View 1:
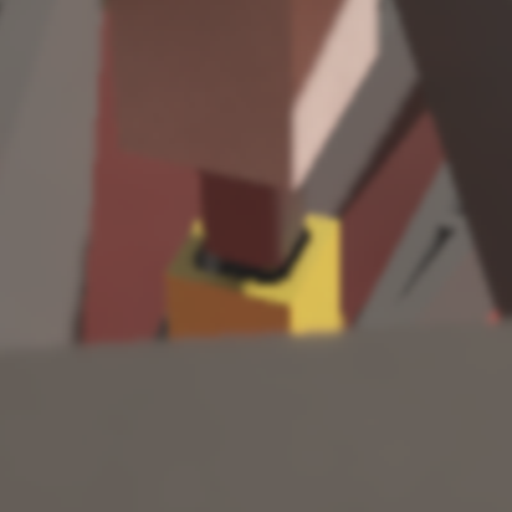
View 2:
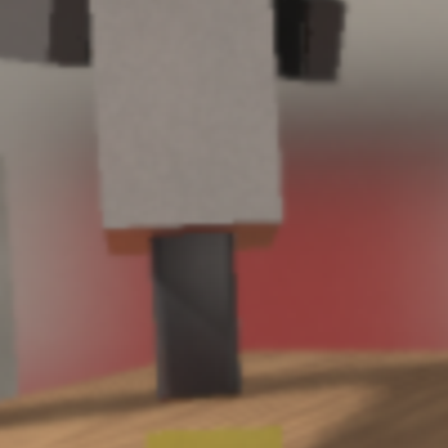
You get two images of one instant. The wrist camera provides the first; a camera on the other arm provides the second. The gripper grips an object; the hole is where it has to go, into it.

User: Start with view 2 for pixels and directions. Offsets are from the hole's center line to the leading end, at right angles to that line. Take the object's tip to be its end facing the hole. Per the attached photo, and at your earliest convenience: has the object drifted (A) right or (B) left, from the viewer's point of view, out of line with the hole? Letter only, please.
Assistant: B
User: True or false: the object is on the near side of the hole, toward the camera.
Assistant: False
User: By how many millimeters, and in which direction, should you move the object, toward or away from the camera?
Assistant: 1.8 mm toward the camera
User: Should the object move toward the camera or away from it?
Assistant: toward
